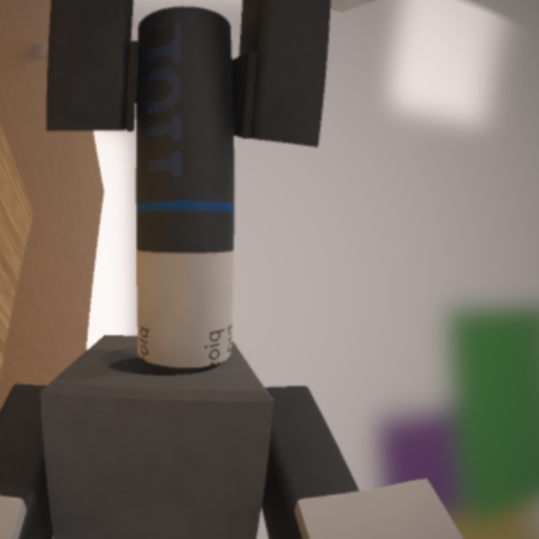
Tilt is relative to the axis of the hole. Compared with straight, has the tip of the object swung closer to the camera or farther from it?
farther
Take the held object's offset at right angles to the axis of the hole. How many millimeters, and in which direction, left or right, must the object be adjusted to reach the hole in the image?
5 mm, left
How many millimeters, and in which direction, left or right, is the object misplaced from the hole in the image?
5 mm, right
